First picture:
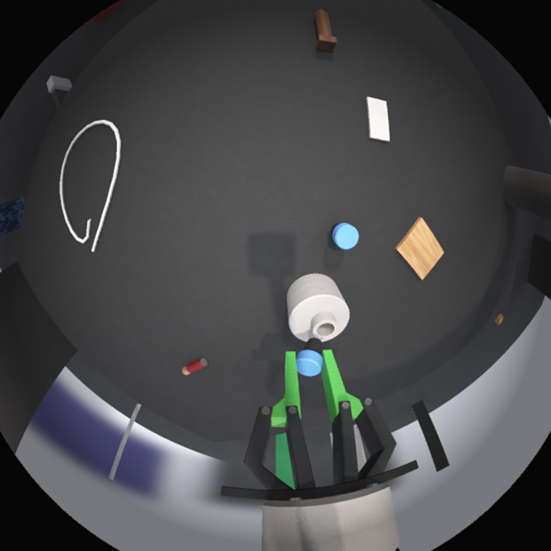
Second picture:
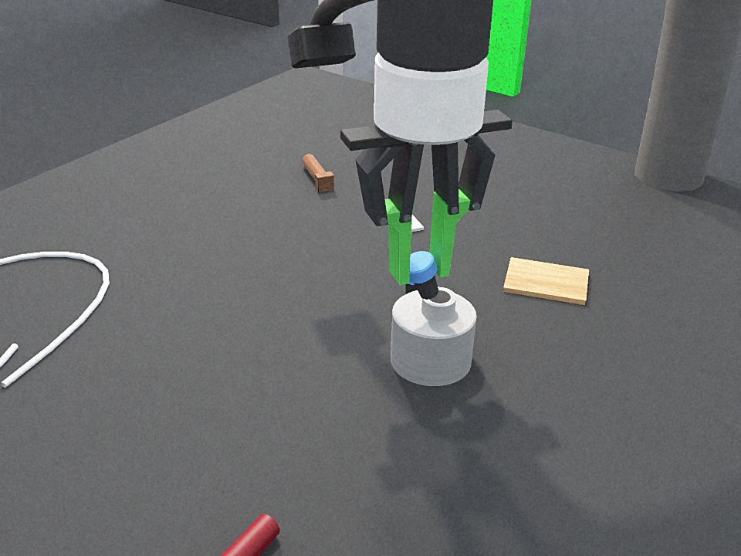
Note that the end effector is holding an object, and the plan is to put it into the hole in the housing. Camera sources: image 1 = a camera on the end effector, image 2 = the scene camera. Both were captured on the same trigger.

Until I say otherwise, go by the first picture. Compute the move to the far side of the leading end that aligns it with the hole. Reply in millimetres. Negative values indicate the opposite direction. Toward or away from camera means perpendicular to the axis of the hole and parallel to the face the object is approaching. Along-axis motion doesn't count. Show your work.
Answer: The first picture: leading end at [314, 343], hole at [325, 329]
The second picture: leading end at [429, 292], hole at [439, 296]
Let g be the gap along the axis, d the offset away from the first picture's camera, and s the offset to the right in the first picture
s ≈ -11.9 mm
In the first picture it looks 8.1 mm out along the axis: 0.7 g + 0.71 d + 0.03 s = 8.1
In the second picture it looks 2.1 mm out along the axis: 0.82 g - 0.4 d + 0.4 s = 2.1
Solving: g = 9.6 mm, d = 2.5 mm
Answer: -2.5
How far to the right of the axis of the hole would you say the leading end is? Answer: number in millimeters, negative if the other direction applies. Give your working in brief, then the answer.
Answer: Leading end at [314, 343], hole at [325, 329]
Gap along the axis ≈ 9.6 mm
Pushed straight in, it lands at [313, 335]
Its miss has a component of 13.6 px left
Scale that way ≈ 1.14 px/mm
Offset = 13.6 / 1.14 = 11.9 mm
Answer: -11.9
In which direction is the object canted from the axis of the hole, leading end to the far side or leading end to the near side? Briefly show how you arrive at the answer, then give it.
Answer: Leading end at [314, 343]
20 mm back along its center line: [309, 360]
If it were straight, that would be at [318, 361]
The difference has a component of 1.7 px to the near side
At about 0.77 px/mm, that's 1.7 / 0.77 = 2.2 mm
Its back end leans asin(2.2 / 20) = 6° that way, so its leading end points to the far side
Answer: far side
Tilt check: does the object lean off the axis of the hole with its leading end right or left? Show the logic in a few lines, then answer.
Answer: Leading end at [314, 343]
20 mm back along its center line: [309, 360]
If it were straight, that would be at [318, 361]
The difference has a component of 8.7 px left
At about 1.3 px/mm, that's 8.7 / 1.3 = 6.7 mm
Its back end leans asin(6.7 / 20) = 20° that way, so its leading end points right
Answer: right
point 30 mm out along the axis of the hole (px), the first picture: [333, 355]
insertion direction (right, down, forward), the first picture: [0.00, -0.45, 0.90]
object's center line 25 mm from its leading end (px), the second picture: [418, 264]
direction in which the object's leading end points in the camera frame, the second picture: [0.31, 0.72, 0.62]
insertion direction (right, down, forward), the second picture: [-0.02, 0.83, 0.55]
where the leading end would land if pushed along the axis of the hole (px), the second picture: [428, 304]
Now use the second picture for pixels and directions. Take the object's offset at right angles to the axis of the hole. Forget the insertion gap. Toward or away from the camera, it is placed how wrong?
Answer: Too much toward the camera
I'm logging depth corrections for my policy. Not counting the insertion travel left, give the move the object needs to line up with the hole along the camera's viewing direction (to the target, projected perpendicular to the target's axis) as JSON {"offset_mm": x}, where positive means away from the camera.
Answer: {"offset_mm": 10.1}
